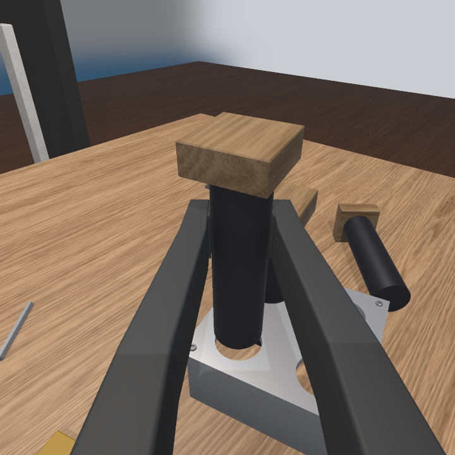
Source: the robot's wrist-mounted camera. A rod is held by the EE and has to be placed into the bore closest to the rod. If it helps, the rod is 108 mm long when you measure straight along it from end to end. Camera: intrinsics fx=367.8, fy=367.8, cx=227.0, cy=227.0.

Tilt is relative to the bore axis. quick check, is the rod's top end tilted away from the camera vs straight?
no

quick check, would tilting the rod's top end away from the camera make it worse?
no
